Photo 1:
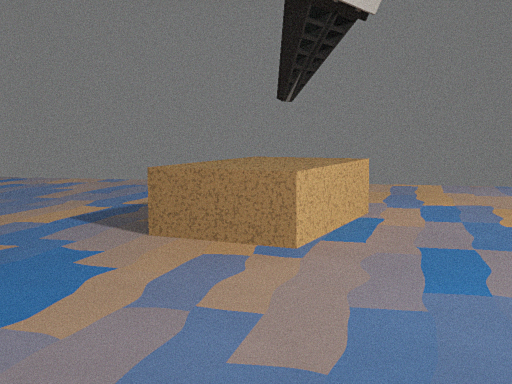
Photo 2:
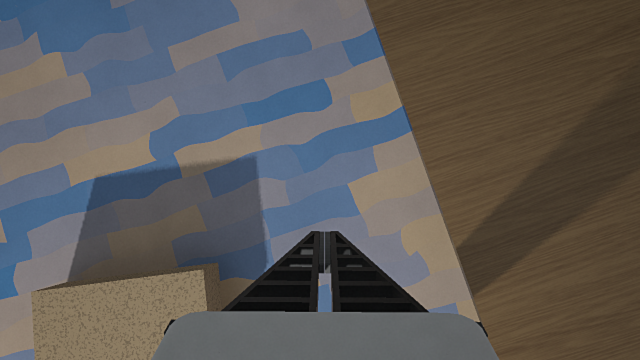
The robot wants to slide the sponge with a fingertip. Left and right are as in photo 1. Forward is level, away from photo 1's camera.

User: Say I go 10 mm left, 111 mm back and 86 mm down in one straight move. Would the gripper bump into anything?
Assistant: Yes.
